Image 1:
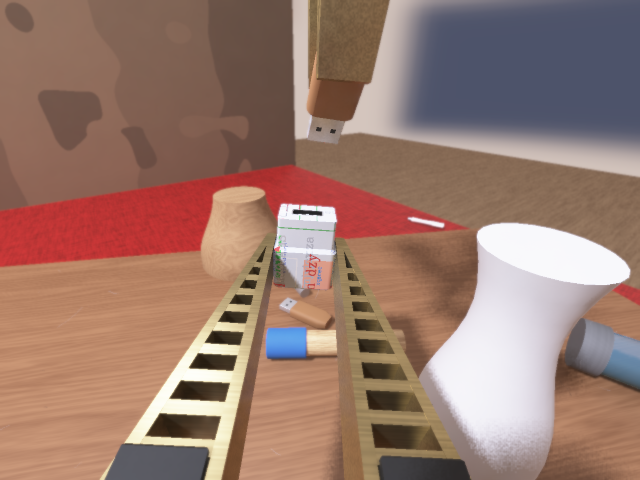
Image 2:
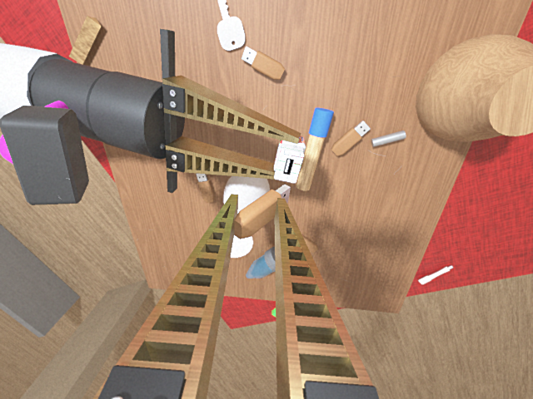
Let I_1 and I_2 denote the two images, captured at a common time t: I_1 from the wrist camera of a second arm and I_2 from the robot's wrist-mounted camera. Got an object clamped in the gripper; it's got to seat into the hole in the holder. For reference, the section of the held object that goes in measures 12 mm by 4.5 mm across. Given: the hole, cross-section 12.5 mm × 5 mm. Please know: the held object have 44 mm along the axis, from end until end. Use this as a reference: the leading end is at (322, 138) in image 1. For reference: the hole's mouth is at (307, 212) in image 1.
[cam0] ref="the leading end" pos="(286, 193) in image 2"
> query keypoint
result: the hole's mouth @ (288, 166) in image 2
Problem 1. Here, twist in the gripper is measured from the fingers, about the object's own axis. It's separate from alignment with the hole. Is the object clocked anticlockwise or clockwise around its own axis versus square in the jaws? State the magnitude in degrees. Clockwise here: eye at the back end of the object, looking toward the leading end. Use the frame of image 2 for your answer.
Anticlockwise, 2 deg
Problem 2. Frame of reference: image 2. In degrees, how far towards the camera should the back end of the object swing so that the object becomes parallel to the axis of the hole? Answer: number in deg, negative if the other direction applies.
2
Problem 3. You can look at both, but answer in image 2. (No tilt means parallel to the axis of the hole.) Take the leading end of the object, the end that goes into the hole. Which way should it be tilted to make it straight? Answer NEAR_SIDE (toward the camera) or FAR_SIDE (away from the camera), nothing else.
FAR_SIDE
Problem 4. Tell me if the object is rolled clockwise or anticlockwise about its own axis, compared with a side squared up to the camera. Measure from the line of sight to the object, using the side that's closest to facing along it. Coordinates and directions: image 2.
Anticlockwise
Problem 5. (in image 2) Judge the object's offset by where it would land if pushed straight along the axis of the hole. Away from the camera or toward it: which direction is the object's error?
Away from the camera.
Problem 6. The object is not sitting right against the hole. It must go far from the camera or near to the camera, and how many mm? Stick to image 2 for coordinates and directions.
Near to the camera, by 3.7 mm.
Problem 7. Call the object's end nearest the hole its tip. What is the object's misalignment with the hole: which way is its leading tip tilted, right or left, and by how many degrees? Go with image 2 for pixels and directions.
Right, 32 degrees
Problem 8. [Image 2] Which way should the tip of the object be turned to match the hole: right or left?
Left
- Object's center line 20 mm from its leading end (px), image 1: (335, 90)
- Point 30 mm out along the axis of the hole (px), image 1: (312, 140)
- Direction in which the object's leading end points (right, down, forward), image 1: [-0.17, 0.50, 0.85]
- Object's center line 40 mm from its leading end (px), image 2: (242, 225)
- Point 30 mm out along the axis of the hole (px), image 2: (287, 187)
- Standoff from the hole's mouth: 31.0 mm
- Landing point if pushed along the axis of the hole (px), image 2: (288, 171)
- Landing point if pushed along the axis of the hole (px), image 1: (316, 212)
